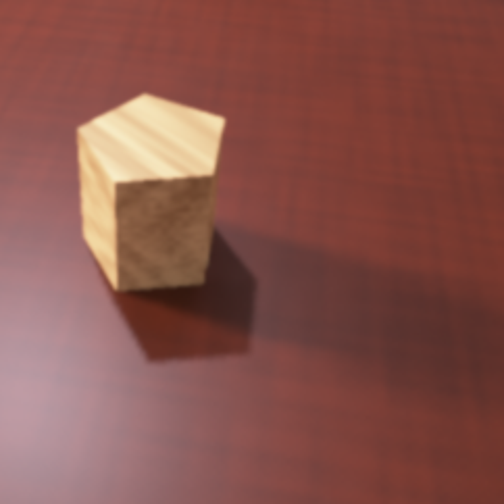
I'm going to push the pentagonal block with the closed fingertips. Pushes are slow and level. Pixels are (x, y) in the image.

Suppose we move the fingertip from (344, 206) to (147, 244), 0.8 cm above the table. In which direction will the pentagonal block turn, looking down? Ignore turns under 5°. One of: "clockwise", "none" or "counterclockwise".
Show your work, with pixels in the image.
In the image, it goes mostly left.
The center of mass is at (153, 195). Projected to the push's height, it's at (152, 224).
The push's line passes below the center of mass.
Pushing left, below the center of mass, turns it clockwise.
Answer: clockwise
